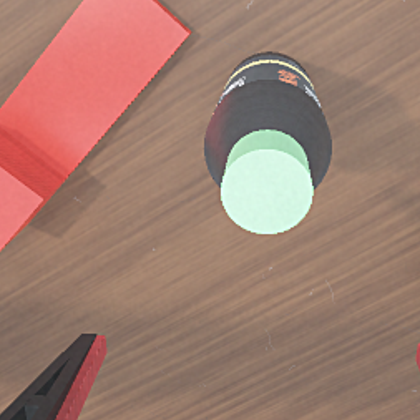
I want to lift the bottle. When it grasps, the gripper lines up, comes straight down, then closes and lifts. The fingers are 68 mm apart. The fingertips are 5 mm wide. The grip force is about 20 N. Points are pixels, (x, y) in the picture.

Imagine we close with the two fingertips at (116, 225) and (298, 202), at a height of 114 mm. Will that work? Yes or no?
No
